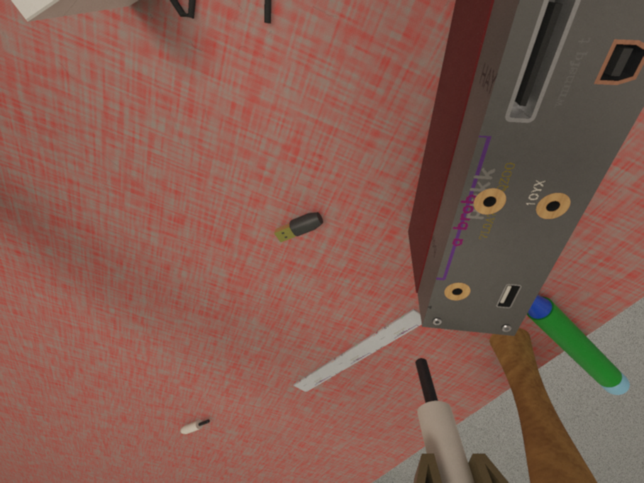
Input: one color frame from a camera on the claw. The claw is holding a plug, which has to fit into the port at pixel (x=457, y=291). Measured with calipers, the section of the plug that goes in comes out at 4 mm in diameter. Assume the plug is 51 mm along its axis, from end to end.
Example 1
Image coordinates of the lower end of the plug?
x=420, y=360
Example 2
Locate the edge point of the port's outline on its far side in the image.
x=457, y=295
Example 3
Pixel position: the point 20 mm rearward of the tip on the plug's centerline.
x=435, y=416
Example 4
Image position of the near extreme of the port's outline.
x=456, y=288
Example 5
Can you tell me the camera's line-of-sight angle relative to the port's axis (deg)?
47°
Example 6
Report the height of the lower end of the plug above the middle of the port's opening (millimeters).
33.4 mm
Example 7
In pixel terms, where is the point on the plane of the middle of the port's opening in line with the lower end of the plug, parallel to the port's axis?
x=412, y=290
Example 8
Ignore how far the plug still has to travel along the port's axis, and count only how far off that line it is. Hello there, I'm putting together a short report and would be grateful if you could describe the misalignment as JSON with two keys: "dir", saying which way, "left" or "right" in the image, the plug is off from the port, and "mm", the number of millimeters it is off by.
{"dir": "left", "mm": 17.6}
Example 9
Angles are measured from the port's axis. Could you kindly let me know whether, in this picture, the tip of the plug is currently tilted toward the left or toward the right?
The tip is tilted toward the left.
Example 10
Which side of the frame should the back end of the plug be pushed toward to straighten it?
Left
